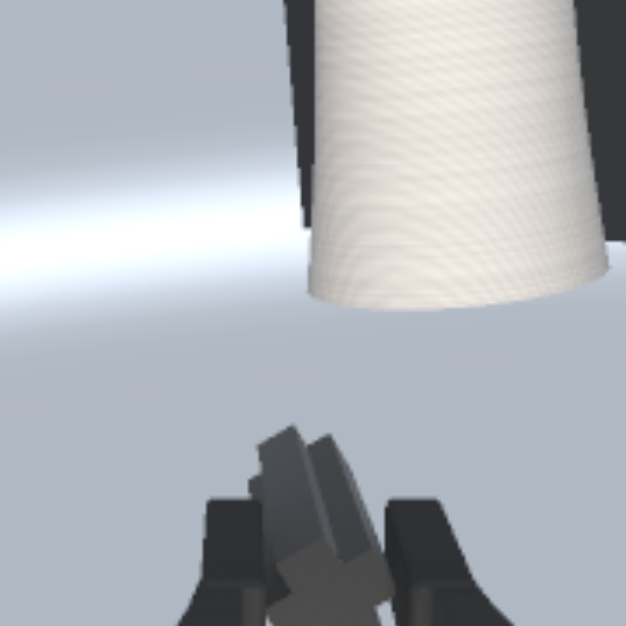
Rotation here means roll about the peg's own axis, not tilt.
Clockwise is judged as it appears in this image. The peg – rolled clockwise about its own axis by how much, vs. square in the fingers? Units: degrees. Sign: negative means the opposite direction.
-31
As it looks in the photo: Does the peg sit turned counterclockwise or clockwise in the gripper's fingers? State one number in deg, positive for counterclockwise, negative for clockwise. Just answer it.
31
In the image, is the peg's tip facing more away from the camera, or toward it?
Away
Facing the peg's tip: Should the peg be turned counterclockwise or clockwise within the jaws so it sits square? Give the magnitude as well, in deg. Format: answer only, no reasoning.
Counterclockwise, 31 degrees
